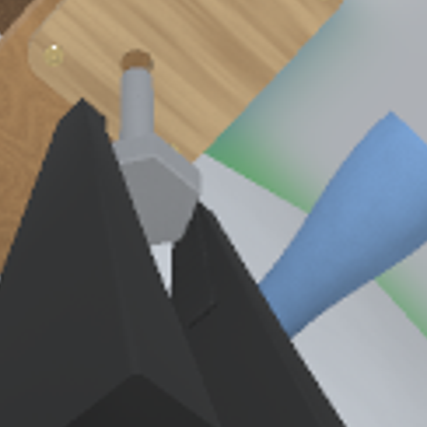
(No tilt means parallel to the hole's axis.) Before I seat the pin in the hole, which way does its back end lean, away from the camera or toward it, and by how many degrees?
Away from the camera, by 11.9 degrees.
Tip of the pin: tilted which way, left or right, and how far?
9.9° to the right
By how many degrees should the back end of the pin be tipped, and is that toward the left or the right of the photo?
9.9°, toward the right.
